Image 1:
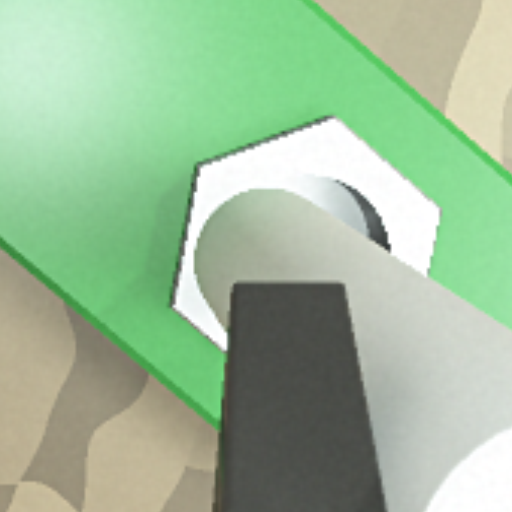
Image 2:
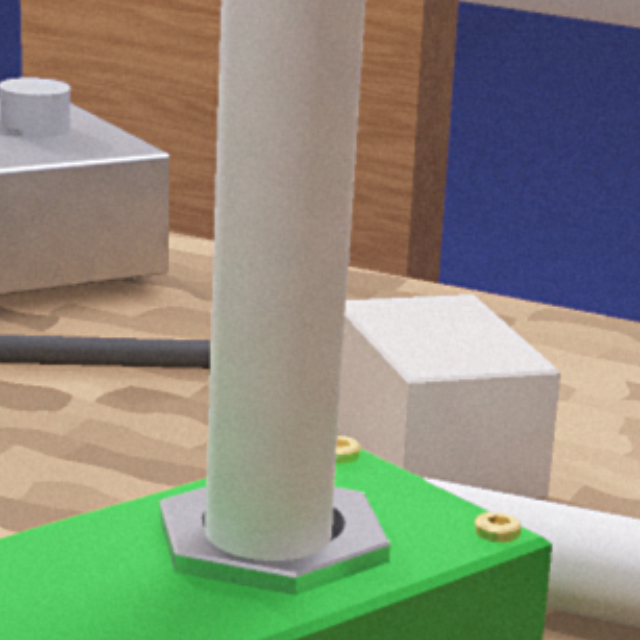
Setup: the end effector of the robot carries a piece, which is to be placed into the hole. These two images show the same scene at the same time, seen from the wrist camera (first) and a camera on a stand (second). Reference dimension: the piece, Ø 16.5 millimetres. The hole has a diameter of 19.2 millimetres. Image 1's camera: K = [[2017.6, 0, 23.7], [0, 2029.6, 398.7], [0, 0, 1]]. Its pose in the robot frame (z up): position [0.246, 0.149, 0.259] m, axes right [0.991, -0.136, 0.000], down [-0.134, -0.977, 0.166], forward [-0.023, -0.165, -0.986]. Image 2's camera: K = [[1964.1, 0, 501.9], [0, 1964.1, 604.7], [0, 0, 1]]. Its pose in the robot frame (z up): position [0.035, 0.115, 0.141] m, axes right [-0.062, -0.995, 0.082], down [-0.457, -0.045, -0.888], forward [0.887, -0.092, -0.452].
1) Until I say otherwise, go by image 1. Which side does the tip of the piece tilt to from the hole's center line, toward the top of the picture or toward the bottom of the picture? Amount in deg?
1 deg up
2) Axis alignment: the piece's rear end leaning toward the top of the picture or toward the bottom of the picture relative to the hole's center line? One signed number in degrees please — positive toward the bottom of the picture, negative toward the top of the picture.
+1
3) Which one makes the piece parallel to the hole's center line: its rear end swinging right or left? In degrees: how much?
0 deg
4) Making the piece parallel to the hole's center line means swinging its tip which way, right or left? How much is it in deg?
0 deg
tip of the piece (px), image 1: (266, 260)
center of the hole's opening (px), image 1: (306, 259)
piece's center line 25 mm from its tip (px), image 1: (293, 288)
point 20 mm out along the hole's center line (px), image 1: (333, 278)
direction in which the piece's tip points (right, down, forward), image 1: [0.01, -0.18, 0.98]
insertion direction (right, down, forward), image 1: [0.00, -0.17, 0.99]
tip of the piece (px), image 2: (268, 532)
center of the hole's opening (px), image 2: (273, 520)
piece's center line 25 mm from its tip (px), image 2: (277, 353)
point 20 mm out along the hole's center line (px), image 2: (278, 379)
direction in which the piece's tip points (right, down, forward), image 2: [-0.10, 0.88, 0.46]
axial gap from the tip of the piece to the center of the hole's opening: 0.3 mm
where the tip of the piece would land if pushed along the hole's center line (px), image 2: (268, 534)
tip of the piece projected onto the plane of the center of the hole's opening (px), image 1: (265, 260)
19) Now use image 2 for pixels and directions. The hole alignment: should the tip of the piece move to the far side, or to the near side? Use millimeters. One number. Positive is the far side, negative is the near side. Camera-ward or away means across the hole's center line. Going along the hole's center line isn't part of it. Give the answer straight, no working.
+4.6
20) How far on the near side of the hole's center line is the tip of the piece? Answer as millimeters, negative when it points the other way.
+4.6
